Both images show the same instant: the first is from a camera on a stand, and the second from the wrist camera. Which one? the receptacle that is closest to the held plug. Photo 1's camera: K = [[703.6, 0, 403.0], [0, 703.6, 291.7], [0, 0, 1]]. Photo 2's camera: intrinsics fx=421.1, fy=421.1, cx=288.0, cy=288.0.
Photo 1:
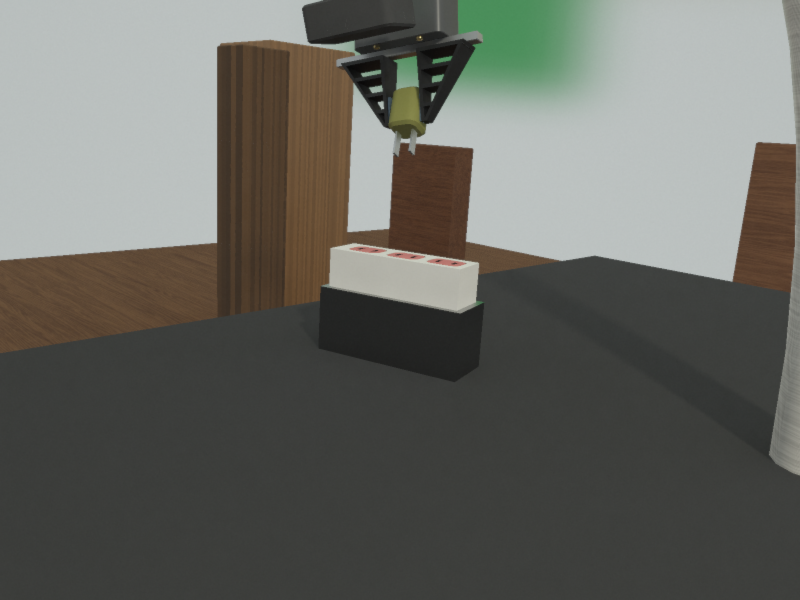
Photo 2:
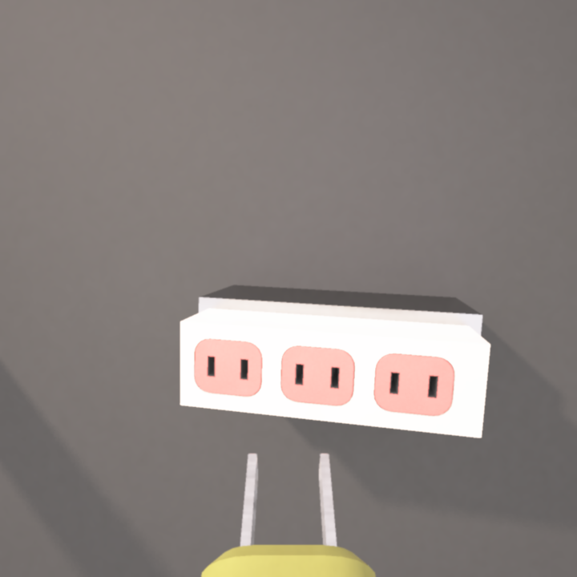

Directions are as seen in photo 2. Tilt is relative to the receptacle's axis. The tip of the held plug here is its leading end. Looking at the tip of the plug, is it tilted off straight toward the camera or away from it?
Toward

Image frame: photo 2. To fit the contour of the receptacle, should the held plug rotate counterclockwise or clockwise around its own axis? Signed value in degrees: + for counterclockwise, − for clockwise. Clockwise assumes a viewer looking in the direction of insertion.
1

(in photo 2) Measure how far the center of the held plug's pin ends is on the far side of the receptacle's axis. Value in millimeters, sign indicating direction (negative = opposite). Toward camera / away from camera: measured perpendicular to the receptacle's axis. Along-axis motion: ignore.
-8.8

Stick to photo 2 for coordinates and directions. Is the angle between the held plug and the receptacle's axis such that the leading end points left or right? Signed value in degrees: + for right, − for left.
-17

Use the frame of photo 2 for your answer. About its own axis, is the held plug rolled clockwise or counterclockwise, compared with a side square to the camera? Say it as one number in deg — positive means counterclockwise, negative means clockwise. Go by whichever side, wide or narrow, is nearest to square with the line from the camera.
0

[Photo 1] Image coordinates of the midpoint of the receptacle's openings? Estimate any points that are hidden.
[405, 255]

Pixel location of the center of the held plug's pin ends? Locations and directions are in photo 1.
[403, 154]

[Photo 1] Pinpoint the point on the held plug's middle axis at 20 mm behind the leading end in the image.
[406, 129]

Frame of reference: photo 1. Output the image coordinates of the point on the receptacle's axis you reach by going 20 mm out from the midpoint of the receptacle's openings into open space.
[407, 228]

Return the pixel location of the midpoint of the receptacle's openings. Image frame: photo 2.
[317, 376]

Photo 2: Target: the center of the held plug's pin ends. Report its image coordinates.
[288, 462]

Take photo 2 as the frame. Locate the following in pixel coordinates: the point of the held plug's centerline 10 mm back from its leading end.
[288, 518]

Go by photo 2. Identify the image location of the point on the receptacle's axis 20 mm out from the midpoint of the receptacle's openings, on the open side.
[309, 396]

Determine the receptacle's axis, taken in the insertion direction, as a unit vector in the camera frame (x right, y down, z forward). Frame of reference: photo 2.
[0.18, -0.12, 0.98]

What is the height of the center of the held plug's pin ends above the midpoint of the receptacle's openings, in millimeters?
73.4 mm

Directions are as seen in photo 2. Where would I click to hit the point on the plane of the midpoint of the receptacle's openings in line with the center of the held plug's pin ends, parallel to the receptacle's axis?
[325, 353]

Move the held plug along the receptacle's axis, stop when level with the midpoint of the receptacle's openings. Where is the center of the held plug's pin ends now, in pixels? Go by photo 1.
[397, 256]
